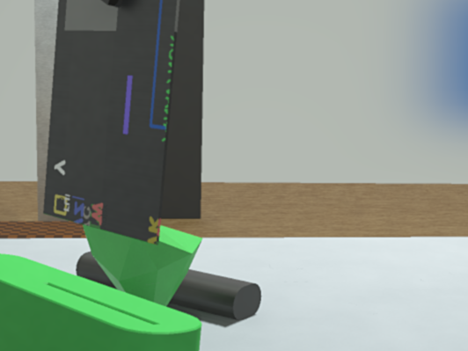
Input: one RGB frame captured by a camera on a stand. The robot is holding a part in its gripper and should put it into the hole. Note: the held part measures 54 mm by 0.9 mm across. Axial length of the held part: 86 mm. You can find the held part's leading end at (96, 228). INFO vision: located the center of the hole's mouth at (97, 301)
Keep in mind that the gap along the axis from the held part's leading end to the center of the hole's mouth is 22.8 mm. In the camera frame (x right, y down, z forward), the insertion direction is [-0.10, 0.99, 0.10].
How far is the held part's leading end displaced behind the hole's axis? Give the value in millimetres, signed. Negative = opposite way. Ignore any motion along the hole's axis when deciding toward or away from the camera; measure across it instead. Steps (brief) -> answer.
Leading end at (96, 228), hole at (97, 301)
Gap along the axis ≈ 22.8 mm
Pushed straight in, it lands at (90, 306)
Its miss has a component of 5.1 px toward the viewer
Scale that way ≈ 0.82 px/mm
Offset = 5.1 / 0.82 = 6.2 mm
Final answer: -6.2
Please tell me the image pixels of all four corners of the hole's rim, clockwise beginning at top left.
(46, 283), (49, 283), (155, 322), (151, 323)
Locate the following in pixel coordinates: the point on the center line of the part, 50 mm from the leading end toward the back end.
(110, 50)
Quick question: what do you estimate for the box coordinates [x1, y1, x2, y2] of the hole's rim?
[46, 283, 155, 323]
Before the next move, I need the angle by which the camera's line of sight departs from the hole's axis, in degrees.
77°
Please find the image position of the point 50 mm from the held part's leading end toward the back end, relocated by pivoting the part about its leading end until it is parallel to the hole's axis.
(110, 50)
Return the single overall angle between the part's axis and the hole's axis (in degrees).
0°
